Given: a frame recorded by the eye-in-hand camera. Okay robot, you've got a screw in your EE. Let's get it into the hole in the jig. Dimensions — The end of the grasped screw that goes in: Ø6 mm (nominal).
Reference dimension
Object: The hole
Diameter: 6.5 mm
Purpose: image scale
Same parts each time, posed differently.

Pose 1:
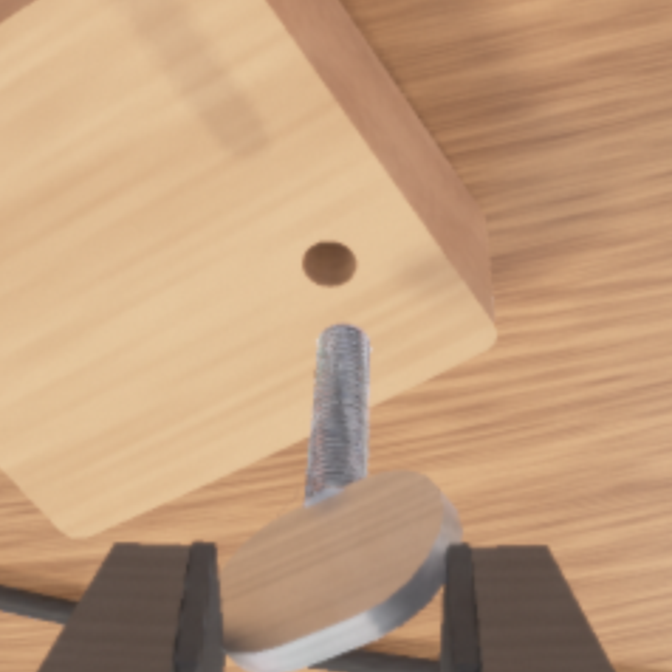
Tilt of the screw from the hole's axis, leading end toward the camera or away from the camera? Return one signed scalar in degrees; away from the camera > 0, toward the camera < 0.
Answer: 0

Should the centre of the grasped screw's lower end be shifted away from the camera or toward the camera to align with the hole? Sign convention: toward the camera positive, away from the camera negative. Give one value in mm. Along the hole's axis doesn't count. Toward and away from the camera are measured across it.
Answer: +2

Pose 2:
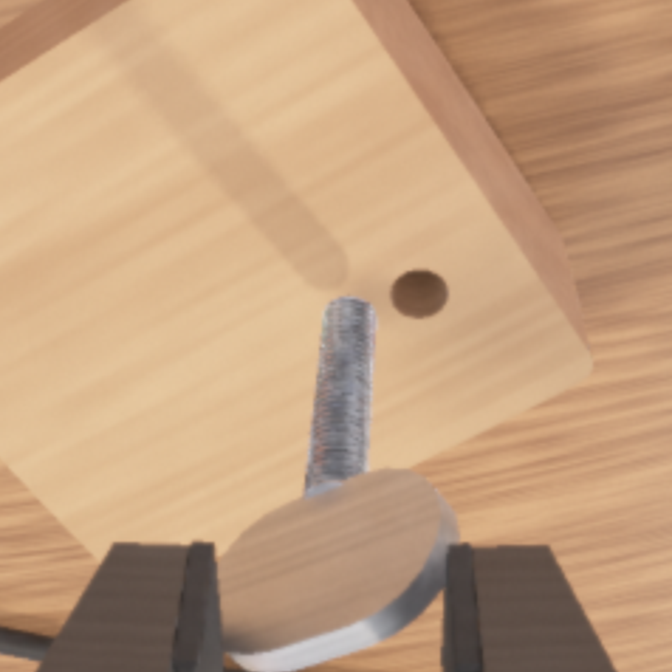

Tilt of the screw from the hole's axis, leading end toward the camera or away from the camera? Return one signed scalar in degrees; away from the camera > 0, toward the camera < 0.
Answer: -7

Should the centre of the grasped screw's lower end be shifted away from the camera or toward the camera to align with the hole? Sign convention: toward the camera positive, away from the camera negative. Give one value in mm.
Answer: 0

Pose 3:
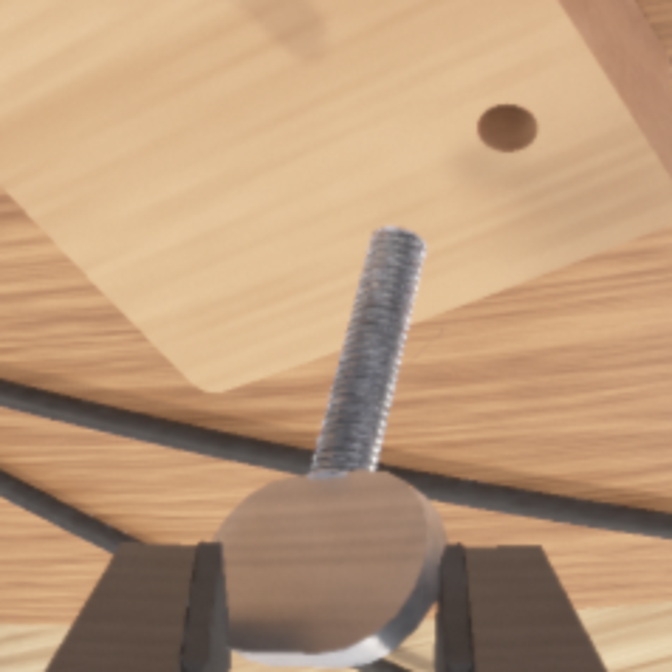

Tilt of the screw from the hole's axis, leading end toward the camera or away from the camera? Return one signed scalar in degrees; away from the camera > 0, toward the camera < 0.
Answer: -14

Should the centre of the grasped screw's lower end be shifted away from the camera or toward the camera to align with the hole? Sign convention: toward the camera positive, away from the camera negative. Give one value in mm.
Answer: +6

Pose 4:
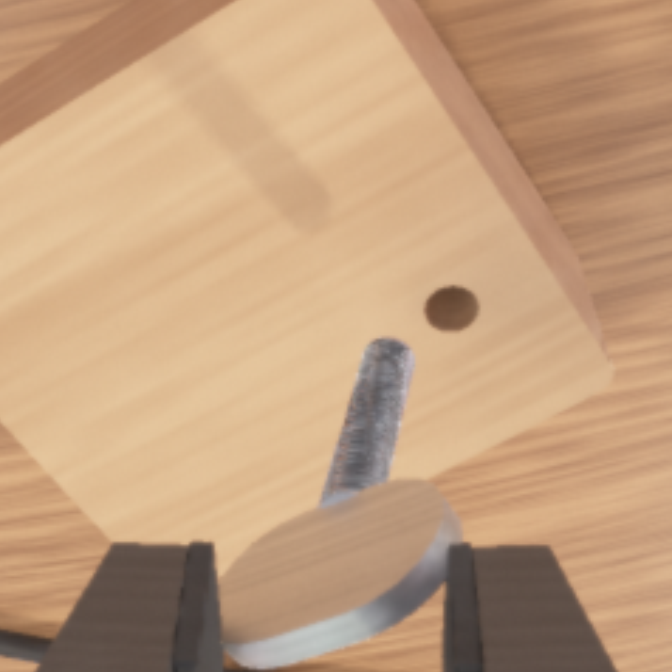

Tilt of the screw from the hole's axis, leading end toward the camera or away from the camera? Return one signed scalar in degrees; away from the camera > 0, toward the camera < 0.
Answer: +2

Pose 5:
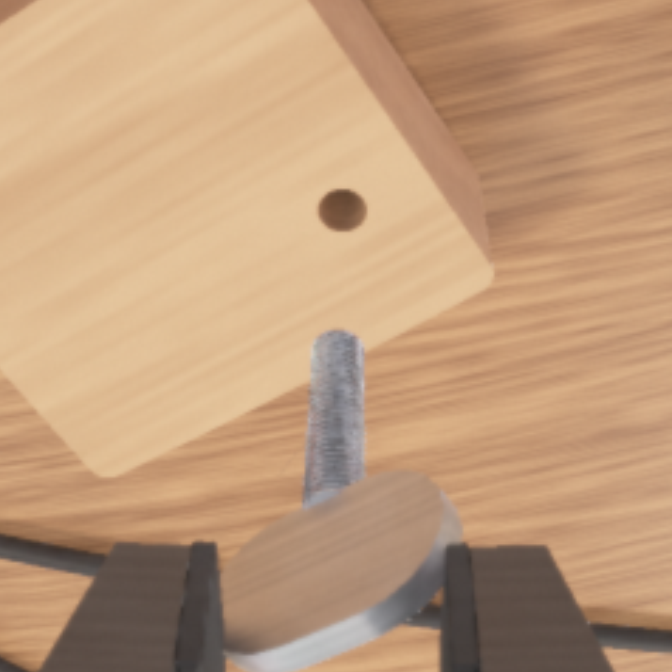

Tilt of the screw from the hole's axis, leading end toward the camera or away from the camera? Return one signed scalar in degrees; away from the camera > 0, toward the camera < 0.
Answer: 0

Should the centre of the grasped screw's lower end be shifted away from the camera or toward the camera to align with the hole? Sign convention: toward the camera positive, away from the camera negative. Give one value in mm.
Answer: 0
